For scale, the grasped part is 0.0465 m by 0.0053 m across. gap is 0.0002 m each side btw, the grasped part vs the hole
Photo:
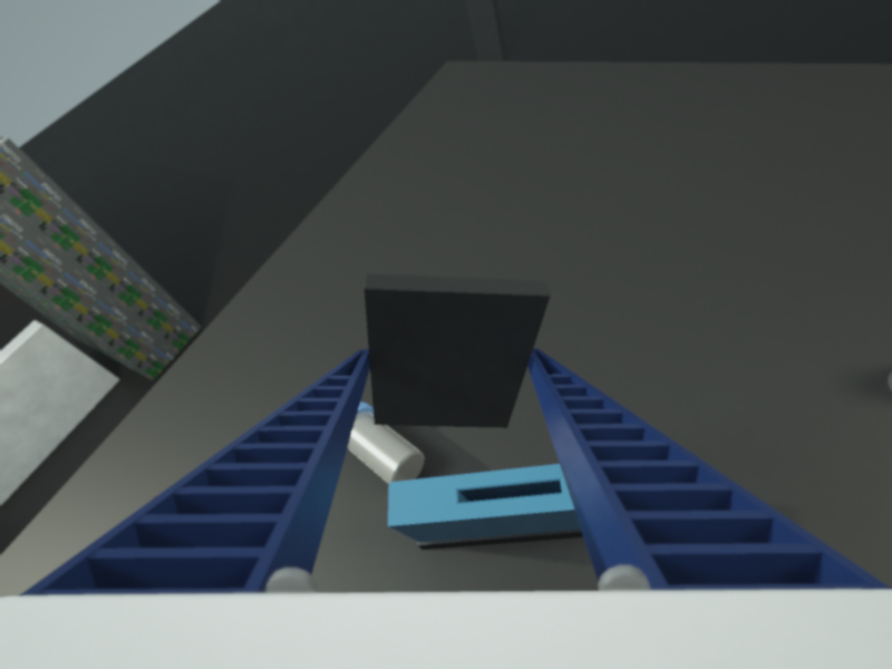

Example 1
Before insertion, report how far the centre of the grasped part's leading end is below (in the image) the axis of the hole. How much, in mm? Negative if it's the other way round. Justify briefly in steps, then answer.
Leading end at (441, 420), hole at (508, 491)
Gap along the axis ≈ 69.6 mm
Pushed straight in, it lands at (481, 472)
Its miss has a component of 20.4 px up in the image
Scale that way ≈ 2.21 px/mm
Offset = 20.4 / 2.21 = 9.2 mm
Answer: -9.2
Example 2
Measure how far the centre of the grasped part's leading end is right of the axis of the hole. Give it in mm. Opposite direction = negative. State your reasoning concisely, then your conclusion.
Leading end at (441, 420), hole at (508, 491)
Gap along the axis ≈ 69.6 mm
Pushed straight in, it lands at (481, 472)
Its miss has a component of 26.1 px left
Scale that way ≈ 2.17 px/mm
Offset = 26.1 / 2.17 = 12.0 mm
Answer: -12.0
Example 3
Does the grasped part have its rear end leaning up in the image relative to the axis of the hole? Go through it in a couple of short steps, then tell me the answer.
Leading end at (441, 420)
50 mm back along its center line: (452, 330)
If it were straight, that would be at (392, 355)
The difference has a component of 24.1 px up in the image
At about 3.17 px/mm, that's 24.1 / 3.17 = 7.6 mm
Its rear end leans asin(7.6 / 50) = 9° that way, so its leading end points down in the image
Answer: yes
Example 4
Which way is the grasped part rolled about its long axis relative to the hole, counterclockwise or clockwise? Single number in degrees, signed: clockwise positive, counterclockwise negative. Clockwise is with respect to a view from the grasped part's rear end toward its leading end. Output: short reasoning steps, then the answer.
Across its leading end, its midline runs from (374, 418) to (506, 421)
Matched to the hole, that would run from (374, 418) to (506, 421)
So it's rolled about 0°
Answer: 0
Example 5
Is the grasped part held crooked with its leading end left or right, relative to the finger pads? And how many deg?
left, 4°
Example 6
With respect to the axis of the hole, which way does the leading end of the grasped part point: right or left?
left
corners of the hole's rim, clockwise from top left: (457, 490), (560, 479), (562, 492), (458, 502)
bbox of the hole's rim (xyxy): [457, 479, 562, 502]
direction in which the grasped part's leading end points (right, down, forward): [-0.07, 0.63, 0.78]
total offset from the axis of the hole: 15.2 mm
